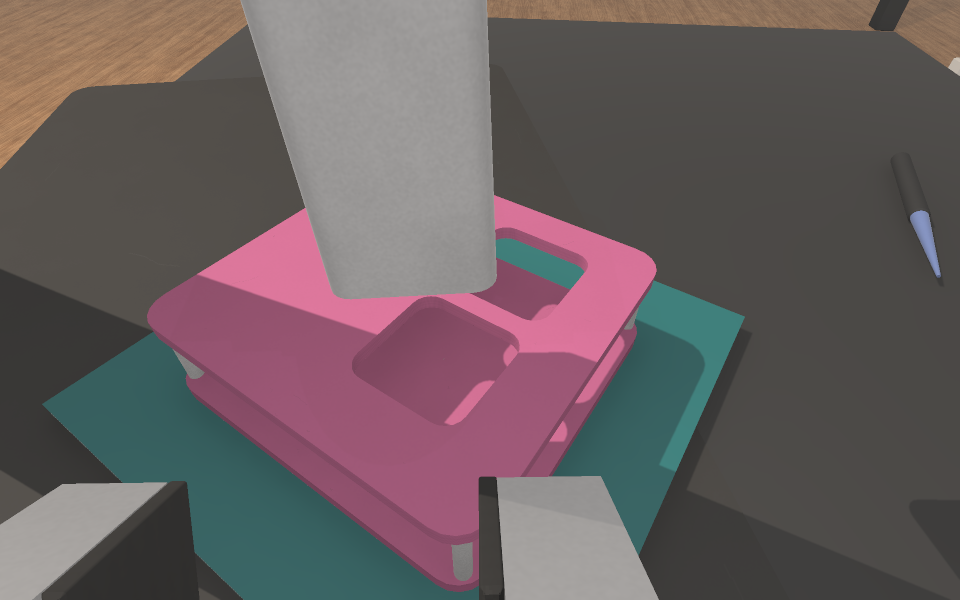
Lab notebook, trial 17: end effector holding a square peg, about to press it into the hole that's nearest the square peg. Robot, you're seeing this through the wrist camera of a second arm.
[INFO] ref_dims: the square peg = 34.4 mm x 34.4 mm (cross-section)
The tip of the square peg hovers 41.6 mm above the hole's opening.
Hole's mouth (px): [437, 353]
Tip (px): [417, 245]
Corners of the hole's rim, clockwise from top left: [341, 367], [426, 290], [528, 341], [450, 434]
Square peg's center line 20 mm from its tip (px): [404, 164]
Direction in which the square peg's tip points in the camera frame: [0.05, 0.74, 0.67]
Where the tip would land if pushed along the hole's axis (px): [428, 362]
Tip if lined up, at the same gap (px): [428, 236]

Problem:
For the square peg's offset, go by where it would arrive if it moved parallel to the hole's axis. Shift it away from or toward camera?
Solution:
Away

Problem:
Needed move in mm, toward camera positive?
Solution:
-3.1 mm

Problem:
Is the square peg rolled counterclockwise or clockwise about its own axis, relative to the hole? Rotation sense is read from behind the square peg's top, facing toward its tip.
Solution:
Counterclockwise

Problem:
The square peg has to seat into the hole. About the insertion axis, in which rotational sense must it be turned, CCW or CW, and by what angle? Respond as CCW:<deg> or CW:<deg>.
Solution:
CW:35.8

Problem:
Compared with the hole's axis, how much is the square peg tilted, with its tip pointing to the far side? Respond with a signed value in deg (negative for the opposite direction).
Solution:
-2.4

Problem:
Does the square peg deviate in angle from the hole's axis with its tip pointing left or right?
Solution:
Right

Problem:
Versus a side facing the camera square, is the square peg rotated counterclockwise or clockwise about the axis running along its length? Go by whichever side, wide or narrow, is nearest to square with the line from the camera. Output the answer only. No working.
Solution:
Clockwise
